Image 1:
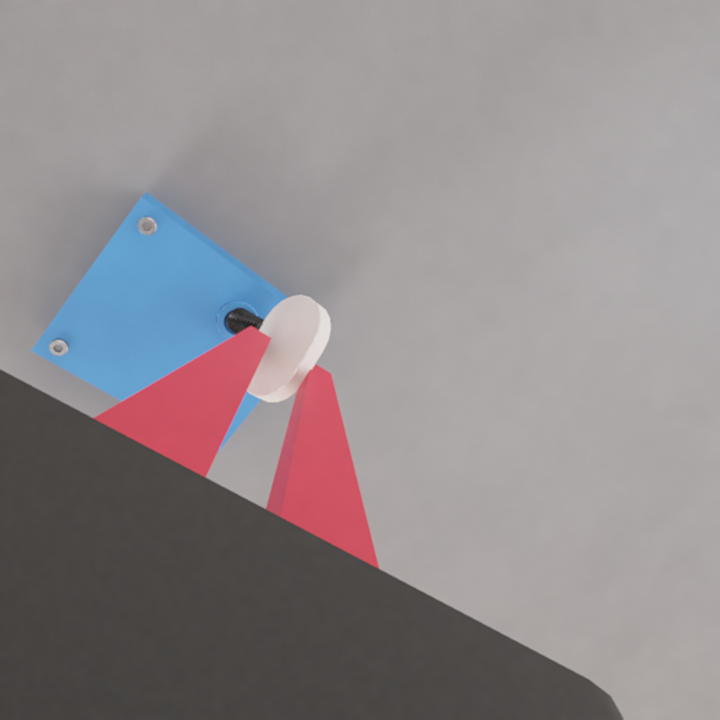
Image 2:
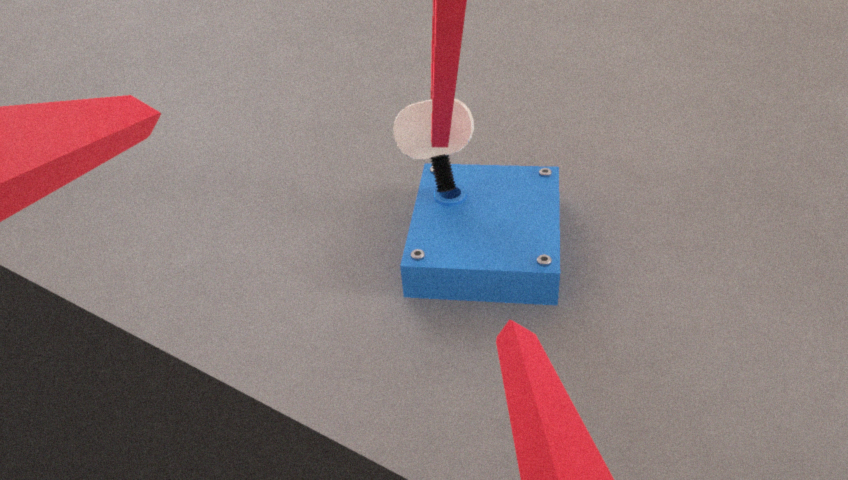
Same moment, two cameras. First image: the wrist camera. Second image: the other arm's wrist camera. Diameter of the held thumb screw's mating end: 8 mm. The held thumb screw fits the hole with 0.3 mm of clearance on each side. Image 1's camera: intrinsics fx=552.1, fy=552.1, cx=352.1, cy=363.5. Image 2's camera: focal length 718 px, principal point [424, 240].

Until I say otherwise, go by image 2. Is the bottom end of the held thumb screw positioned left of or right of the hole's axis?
Left

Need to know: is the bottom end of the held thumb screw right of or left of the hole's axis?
Left

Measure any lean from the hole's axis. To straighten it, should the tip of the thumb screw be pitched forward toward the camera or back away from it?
The tip should be pitched back away from the camera.

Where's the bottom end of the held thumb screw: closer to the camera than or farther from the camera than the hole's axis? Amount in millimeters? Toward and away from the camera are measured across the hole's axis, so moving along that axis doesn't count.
Closer, 1.0 mm

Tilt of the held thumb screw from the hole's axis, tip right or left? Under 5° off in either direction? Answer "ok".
Right

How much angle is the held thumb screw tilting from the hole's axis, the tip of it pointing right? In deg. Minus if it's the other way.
10
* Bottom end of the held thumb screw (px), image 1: [237, 319]
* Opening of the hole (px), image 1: [237, 322]
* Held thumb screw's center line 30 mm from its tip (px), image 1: [296, 355]
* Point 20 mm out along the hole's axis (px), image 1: [242, 344]
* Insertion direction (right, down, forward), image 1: [-0.24, -0.37, 0.90]
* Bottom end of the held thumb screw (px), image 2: [446, 190]
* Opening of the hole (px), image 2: [450, 192]
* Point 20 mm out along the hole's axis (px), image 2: [448, 149]
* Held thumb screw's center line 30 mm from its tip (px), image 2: [430, 113]
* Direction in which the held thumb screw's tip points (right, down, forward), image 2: [0.22, 0.95, 0.21]
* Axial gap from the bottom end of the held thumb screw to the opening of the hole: 1.9 mm
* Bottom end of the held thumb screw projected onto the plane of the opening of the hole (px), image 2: [447, 194]
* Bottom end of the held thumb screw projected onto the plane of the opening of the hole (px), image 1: [237, 317]

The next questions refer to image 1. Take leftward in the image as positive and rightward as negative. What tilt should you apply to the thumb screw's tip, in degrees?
-27°
